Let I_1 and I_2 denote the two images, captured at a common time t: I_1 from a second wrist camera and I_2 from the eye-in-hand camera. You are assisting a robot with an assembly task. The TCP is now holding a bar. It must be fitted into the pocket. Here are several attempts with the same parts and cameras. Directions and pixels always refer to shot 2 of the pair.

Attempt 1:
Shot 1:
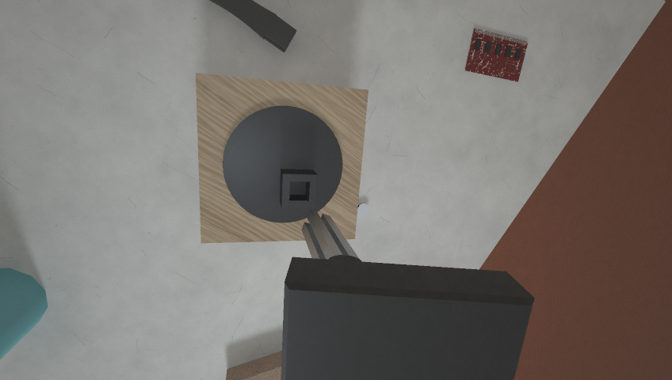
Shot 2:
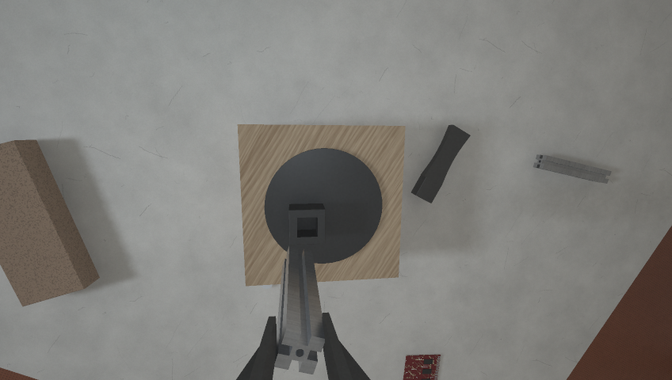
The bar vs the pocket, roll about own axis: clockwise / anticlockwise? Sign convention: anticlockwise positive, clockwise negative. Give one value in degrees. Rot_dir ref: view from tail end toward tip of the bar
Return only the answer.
-19

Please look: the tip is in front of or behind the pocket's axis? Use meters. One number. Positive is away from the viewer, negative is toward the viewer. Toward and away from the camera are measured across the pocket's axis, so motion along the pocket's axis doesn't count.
0.004

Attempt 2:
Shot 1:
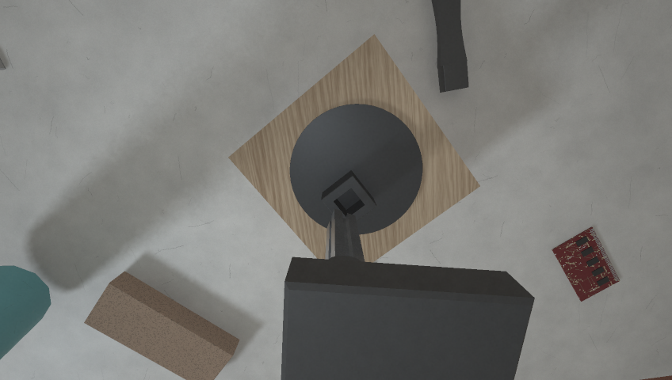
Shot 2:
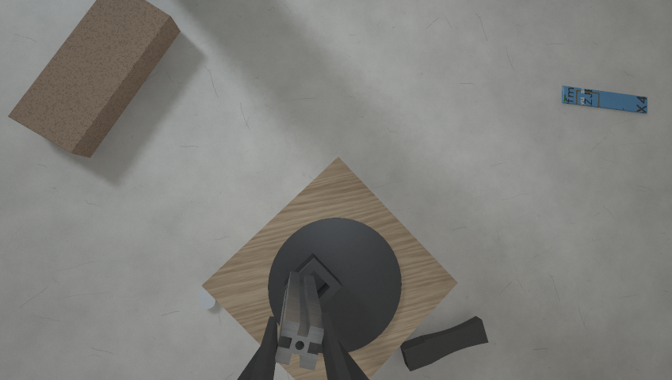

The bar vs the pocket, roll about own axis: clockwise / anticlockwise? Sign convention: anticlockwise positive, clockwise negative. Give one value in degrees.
31

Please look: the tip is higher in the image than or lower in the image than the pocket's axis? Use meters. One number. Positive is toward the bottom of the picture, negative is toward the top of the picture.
-0.005

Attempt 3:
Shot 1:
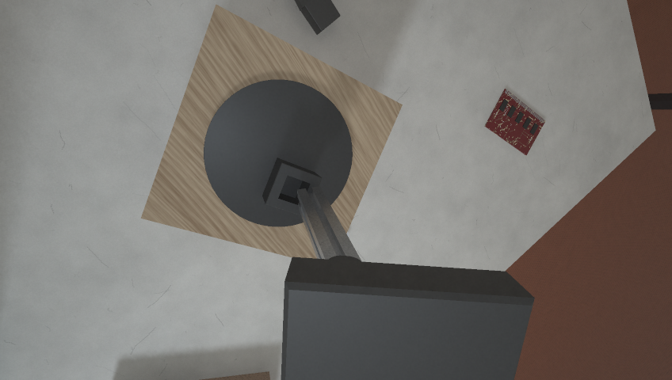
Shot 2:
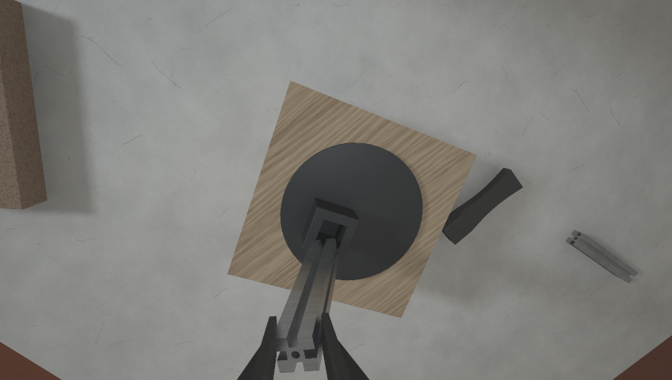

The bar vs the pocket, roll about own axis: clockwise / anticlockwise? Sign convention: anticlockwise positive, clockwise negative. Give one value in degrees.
30

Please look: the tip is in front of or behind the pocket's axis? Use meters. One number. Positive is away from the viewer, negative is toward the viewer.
0.008

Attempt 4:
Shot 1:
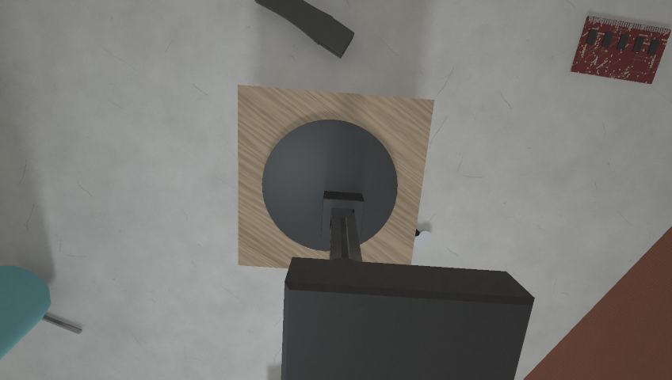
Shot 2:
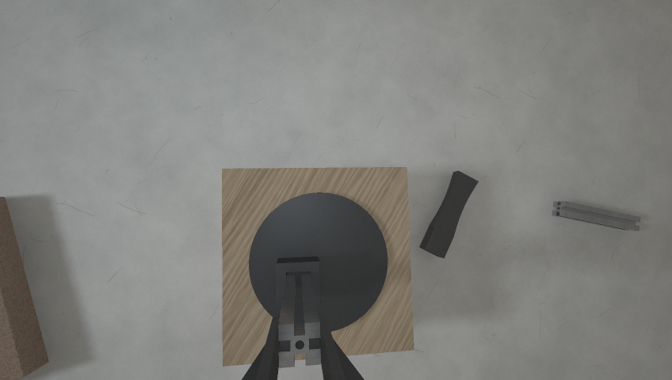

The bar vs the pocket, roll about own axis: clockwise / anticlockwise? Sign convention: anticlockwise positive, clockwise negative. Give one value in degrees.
0

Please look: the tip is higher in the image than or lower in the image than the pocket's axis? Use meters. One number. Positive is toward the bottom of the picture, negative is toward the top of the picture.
0.000

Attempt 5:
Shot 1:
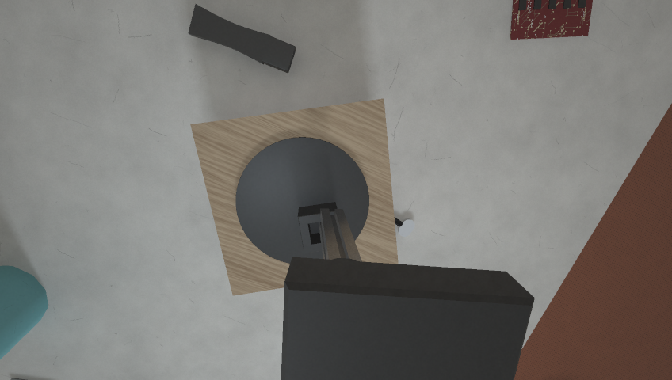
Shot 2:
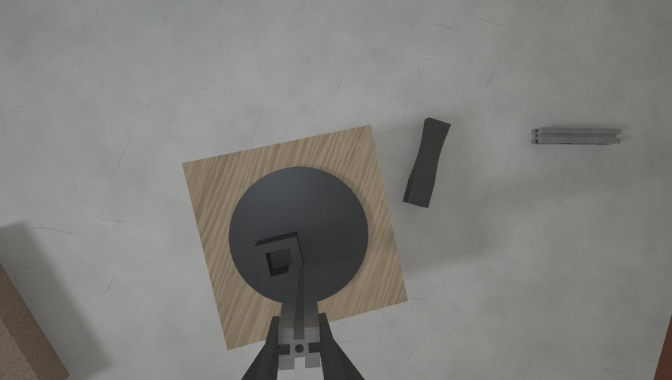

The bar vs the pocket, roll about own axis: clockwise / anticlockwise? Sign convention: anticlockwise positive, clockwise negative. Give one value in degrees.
-12

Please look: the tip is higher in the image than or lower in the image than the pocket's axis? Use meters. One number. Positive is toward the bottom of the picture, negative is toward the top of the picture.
0.006
